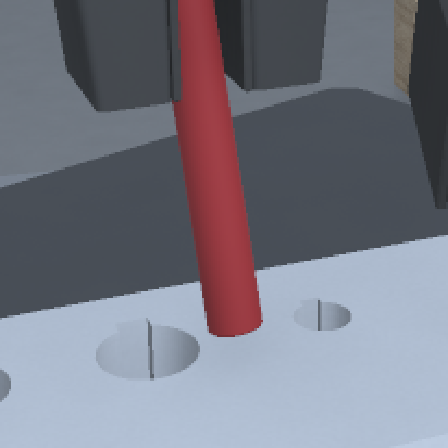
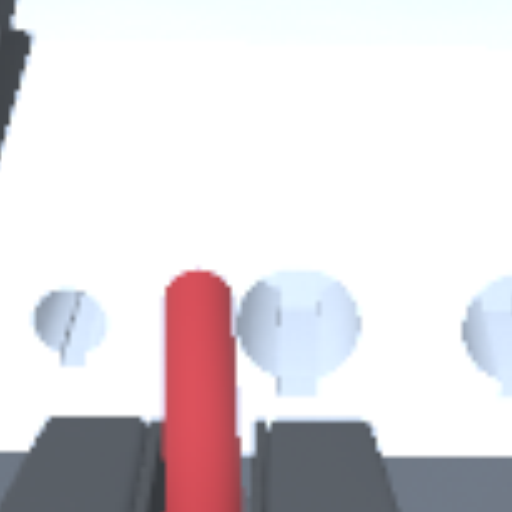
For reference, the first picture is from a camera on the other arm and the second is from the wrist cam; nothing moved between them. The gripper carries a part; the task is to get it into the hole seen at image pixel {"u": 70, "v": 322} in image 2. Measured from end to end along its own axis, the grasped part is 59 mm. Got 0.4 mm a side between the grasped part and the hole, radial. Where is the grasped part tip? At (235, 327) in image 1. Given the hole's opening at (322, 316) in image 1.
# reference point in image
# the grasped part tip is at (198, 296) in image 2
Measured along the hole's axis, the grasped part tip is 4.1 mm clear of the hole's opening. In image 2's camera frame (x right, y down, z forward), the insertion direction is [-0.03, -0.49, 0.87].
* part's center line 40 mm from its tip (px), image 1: (191, 41)
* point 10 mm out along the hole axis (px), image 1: (321, 252)
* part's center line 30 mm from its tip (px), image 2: (202, 472)
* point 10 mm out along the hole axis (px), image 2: (58, 360)
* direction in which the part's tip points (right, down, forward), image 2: [-0.09, -0.64, 0.76]
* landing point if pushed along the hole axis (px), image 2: (200, 282)
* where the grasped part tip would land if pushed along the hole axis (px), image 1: (236, 354)
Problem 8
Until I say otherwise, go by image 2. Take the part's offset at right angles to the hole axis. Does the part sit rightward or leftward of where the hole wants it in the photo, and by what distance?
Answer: Rightward, 13 mm
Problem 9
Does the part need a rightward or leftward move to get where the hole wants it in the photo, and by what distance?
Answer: Leftward, 13 mm
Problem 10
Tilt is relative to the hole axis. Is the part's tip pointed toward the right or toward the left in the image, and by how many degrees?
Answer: Toward the left, 6°
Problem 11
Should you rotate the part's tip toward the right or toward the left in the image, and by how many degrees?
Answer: Toward the right, 6°
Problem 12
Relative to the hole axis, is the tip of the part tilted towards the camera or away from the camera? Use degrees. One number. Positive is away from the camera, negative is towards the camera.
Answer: -10
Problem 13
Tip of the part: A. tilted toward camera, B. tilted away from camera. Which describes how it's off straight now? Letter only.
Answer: A
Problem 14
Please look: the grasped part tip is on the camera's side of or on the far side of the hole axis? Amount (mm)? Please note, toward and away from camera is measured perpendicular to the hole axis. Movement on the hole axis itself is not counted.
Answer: camera's side, 9 mm
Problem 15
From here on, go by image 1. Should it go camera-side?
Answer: No.
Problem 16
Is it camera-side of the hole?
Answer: Yes.
